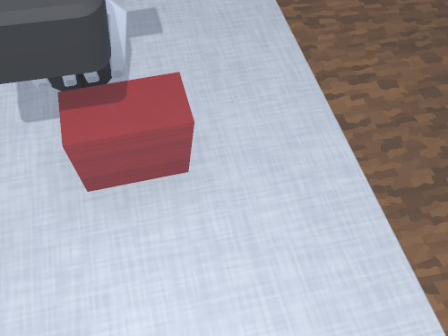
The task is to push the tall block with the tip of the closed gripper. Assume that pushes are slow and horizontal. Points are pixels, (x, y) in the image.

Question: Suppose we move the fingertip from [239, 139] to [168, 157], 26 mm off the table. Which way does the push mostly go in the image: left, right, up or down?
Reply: left

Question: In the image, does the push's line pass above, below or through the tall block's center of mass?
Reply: Below it

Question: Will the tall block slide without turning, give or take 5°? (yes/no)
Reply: no
